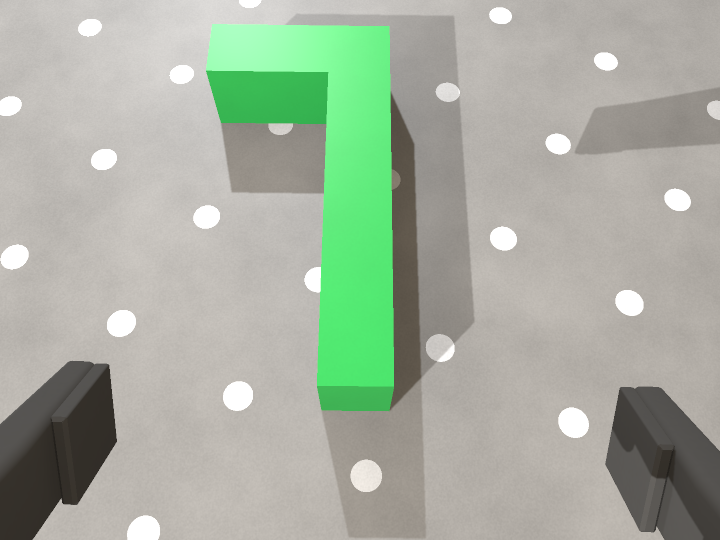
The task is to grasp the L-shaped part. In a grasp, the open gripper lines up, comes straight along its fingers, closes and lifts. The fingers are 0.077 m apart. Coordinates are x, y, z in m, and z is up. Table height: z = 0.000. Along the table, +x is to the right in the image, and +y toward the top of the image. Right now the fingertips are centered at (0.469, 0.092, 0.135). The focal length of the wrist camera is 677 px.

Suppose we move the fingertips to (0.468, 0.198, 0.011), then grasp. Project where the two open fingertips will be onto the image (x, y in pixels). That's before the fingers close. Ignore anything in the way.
(255, 211) and (454, 220)

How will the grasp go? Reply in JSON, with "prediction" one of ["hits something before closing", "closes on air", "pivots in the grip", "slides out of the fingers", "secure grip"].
{"prediction": "secure grip"}
